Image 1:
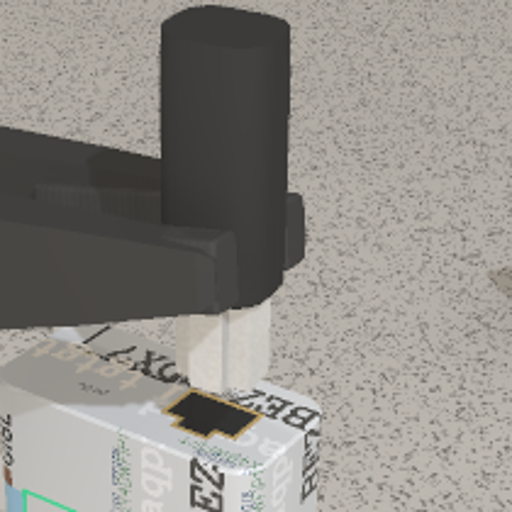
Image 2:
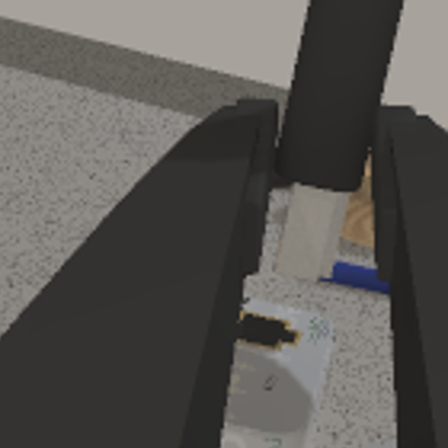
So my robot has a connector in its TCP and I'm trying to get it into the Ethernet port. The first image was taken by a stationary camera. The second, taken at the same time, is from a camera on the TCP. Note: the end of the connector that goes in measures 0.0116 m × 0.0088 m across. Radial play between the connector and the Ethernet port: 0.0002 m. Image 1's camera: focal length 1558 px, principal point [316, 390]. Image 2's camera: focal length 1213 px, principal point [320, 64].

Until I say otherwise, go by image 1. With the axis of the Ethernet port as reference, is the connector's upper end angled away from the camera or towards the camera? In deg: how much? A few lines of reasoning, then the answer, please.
If it were straight, the connector would be seen about 59° from end-on
It's seen about 58° from end-on
Its upper end leans 59 - 58 = 1° towards the camera, so its leading end points away from the camera
Answer: Towards, 1 deg
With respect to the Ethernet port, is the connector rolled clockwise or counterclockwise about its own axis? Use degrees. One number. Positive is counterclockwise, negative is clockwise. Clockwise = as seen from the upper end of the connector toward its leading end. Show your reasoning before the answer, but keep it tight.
Across its leading end, its midline runs from [186, 363] to [258, 383]
Matched to the Ethernet port, that would run from [189, 361] to [256, 385]
So it's rolled about 7° counterclockwise
Answer: 7
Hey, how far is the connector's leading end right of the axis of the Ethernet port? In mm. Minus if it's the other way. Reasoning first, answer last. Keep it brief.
Leading end at [222, 373], Ethernet port at [212, 413]
Gap along the axis ≈ 10.1 mm
Pushed straight in, it lands at [221, 431]
Its miss has a component of 9.1 px right
Scale that way ≈ 6.72 px/mm
Offset = 9.1 / 6.72 = 1.4 mm
Answer: 1.4
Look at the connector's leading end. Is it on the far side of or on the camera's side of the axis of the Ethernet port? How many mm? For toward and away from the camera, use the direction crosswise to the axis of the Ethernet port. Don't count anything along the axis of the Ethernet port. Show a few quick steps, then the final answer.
Image 1: leading end at [222, 373], Ethernet port at [212, 413]
Image 2: leading end at [296, 266], Ethernet port at [259, 330]
Let g be the gap along the axis, d the offset away from image 1's camera, and s the offset to the right in image 1
s ≈ 1.4 mm
In image 1 it looks 5.8 mm out along the axis: 0.84 g + 0.54 d = 5.8
In image 2 it looks 3.7 mm across the axis (right is positive): -0.89 d - 0.46 s = 3.7
Solving: g = 10.0 mm, d = -4.9 mm
Answer: Camera's side, 4.9 mm
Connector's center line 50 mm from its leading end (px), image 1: [225, 40]
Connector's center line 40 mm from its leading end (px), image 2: [351, 20]
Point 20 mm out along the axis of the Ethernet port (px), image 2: [284, 208]
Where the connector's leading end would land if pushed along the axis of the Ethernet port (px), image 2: [284, 326]
